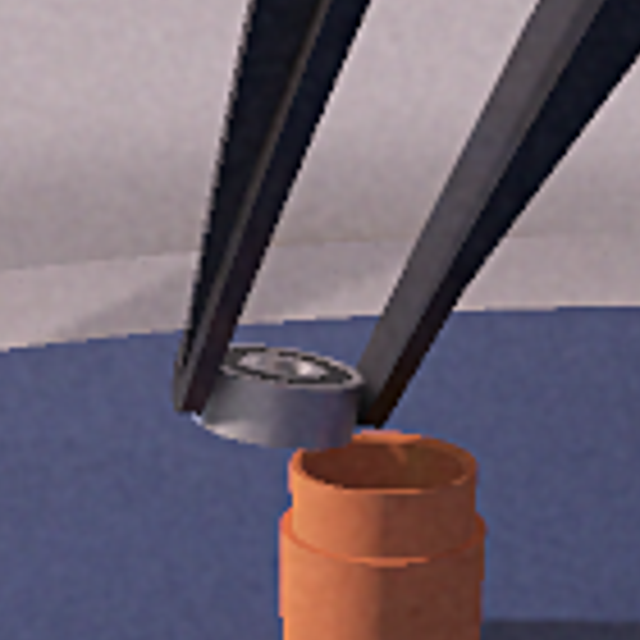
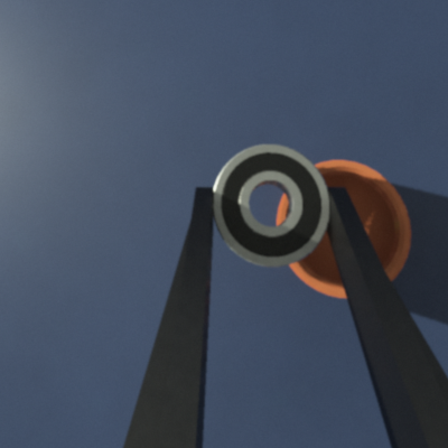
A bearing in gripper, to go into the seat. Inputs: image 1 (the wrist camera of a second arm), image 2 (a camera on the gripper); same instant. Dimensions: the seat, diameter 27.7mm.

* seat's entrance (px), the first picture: [384, 461]
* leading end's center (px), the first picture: [273, 424]
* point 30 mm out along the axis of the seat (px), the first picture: [387, 294]
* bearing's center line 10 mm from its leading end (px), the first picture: [282, 368]
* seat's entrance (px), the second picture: [343, 225]
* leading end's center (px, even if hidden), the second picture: [268, 205]
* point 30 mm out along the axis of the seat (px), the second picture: [348, 223]
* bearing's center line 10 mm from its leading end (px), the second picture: [271, 203]
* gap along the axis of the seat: 7.0 mm
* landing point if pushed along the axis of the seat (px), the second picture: [270, 207]
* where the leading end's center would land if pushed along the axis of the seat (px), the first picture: [274, 462]
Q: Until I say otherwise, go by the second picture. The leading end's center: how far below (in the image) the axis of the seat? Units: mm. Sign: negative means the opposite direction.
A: -4.7
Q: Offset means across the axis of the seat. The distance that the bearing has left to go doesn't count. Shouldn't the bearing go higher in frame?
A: No
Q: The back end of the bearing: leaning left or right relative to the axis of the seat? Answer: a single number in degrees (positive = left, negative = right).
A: -10
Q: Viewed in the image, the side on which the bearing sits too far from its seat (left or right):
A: Left
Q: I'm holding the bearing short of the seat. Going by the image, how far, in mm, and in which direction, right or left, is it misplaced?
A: 18.4 mm, left
